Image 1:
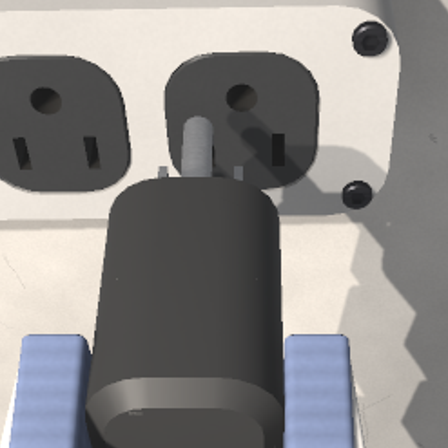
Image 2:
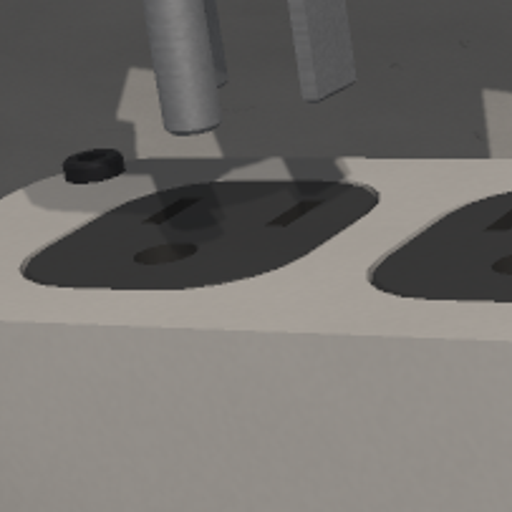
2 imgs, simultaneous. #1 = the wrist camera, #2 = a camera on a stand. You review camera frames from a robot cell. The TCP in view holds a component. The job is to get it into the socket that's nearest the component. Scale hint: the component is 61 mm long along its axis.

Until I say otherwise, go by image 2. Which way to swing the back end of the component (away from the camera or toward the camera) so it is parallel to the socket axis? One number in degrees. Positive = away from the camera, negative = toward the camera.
-1
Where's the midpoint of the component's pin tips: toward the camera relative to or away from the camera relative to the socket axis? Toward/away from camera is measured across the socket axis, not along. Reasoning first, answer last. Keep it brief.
Image 2: tip at [232, 110], socket at [201, 230]
Image 1: tip at [200, 155], socket at [242, 126]
Let g be the gap along the axis, d the offset away from image 2's camera, and s the offset to the right in image 2
s ≈ 4.3 mm
In image 2 it looks 9.2 mm out along the axis: 0.96 g + 0.28 d = 9.2
In image 1 it looks -7.1 mm across the axis (right is positive): 0.59 d - 0.81 s = -7.1
Solving: g = 11.4 mm, d = -6.1 mm
So: Toward
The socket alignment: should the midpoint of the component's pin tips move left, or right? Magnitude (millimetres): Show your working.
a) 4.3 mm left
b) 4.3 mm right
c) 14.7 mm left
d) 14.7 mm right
Tip at [232, 110], socket at [201, 230]
Gap along the axis ≈ 11.3 mm
Pushed straight in, it lands at [255, 242]
Its miss has a component of 51.2 px right
Scale that way ≈ 11.84 px/mm
Offset = 51.2 / 11.84 = 4.3 mm
So: a
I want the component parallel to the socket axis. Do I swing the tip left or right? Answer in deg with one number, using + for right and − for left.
1
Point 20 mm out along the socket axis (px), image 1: [241, 201]
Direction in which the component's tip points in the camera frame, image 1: [0.00, -0.81, 0.59]
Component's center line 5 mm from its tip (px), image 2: [223, 50]
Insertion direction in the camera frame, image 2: [0.13, 0.90, 0.42]
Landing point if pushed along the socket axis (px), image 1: [202, 114]
